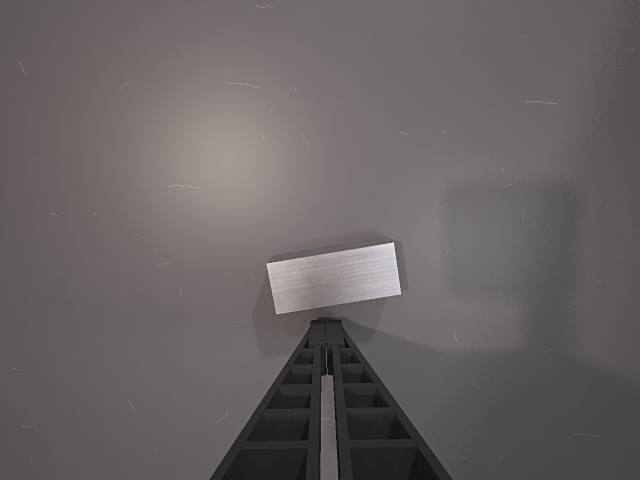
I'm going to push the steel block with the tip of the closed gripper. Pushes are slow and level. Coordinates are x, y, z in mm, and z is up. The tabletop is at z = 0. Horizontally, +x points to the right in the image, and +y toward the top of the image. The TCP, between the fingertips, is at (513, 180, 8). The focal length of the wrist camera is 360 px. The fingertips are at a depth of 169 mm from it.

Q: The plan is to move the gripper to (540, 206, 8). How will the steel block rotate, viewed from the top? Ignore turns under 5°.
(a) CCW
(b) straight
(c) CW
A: a

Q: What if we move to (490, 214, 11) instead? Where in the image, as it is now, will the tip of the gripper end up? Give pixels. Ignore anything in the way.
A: (275, 263)
